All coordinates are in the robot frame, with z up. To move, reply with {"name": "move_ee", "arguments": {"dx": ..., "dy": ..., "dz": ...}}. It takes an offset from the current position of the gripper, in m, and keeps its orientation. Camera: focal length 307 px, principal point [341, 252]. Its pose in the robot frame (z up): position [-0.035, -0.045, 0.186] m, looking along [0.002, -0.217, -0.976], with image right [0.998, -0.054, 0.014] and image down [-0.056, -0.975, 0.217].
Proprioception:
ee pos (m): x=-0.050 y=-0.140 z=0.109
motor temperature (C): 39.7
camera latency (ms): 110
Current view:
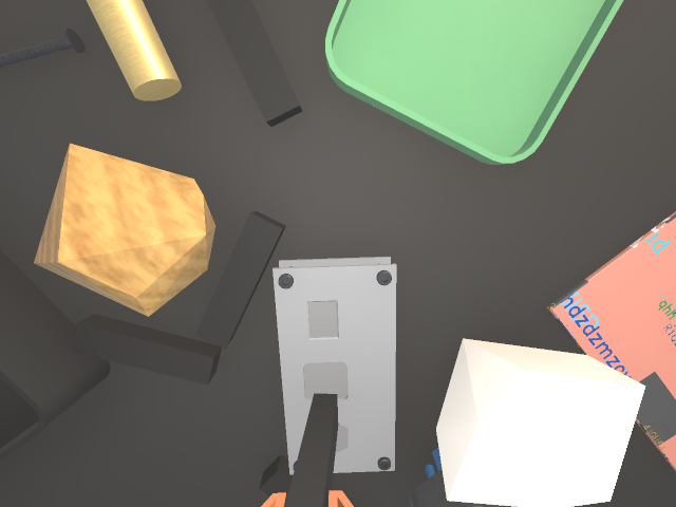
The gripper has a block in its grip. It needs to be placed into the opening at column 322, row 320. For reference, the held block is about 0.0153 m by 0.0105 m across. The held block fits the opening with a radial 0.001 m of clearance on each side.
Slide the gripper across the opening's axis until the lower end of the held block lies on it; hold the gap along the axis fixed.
{"name": "move_ee", "arguments": {"dx": 0.001, "dy": 0.039, "dz": 0.000}}
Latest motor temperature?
39.7 C
